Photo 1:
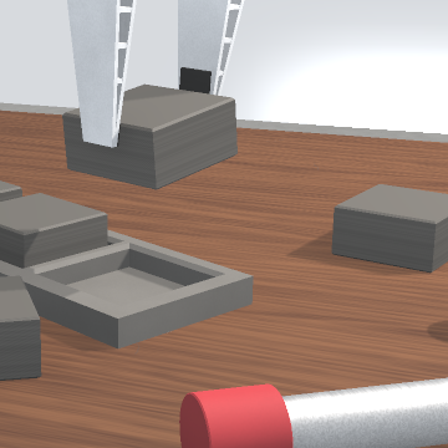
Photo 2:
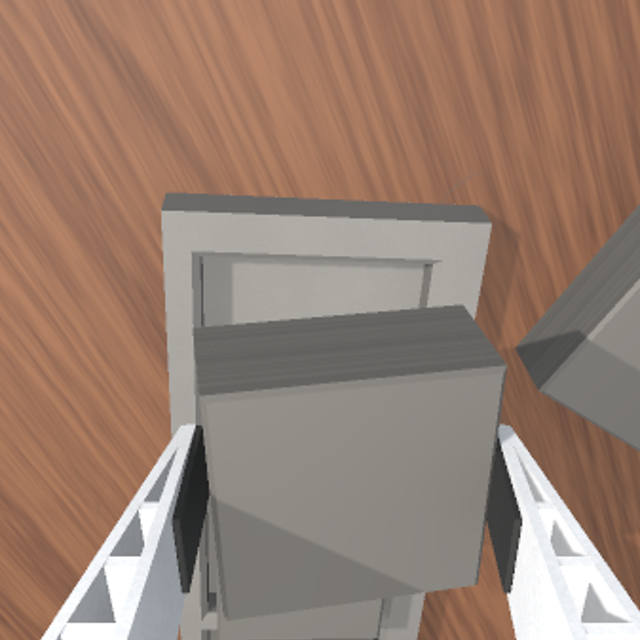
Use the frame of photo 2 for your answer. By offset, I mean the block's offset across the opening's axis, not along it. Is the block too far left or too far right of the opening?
right
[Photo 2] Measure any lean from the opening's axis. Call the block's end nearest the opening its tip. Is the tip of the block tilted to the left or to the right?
The tip is tilted to the left.
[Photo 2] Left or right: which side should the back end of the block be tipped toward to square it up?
Left
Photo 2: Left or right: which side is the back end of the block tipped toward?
Right
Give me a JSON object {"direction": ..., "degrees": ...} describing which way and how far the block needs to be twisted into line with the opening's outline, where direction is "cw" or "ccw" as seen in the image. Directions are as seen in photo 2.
{"direction": "cw", "degrees": 4.1}
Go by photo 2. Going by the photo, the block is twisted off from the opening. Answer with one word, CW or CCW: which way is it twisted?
CCW
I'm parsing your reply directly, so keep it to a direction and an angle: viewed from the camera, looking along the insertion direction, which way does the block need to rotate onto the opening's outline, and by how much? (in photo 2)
clockwise 4.1°
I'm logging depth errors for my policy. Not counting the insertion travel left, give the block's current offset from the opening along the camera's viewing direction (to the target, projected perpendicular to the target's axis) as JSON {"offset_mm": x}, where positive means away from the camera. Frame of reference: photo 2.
{"offset_mm": -16}
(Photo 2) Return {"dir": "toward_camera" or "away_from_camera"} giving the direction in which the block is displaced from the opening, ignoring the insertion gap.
{"dir": "toward_camera"}
